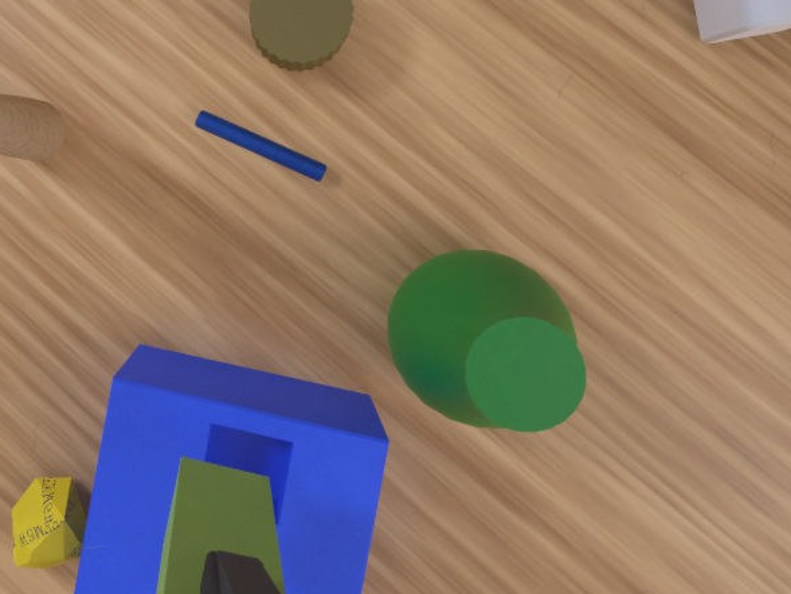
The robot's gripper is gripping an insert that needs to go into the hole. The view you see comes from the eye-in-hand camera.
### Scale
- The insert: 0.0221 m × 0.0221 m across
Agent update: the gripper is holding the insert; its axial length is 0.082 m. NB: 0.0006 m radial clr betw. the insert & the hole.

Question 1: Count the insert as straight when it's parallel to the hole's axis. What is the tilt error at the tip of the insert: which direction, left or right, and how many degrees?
Left, 4°

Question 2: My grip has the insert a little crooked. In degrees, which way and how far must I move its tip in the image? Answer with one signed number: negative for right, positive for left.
-4°

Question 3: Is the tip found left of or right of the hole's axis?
Left

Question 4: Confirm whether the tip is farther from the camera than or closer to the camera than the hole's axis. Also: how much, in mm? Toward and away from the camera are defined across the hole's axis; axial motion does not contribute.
0.1 mm closer
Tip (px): [216, 509]
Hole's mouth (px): [244, 474]
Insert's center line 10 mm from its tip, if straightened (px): [212, 527]
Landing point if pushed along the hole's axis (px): [223, 469]
